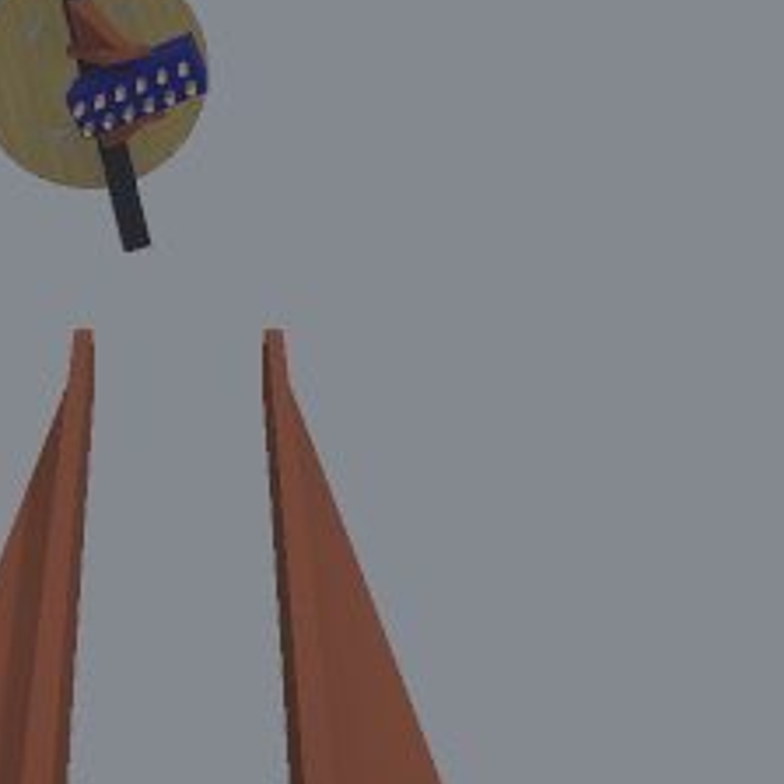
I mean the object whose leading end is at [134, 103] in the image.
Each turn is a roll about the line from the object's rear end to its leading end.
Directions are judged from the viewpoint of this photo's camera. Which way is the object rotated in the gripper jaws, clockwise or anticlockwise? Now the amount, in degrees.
Anticlockwise, 9°
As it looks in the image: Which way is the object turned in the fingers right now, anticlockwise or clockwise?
Anticlockwise
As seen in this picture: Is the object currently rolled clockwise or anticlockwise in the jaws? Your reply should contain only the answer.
Anticlockwise
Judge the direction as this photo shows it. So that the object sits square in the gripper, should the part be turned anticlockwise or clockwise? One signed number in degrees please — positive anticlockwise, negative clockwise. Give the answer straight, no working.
-9
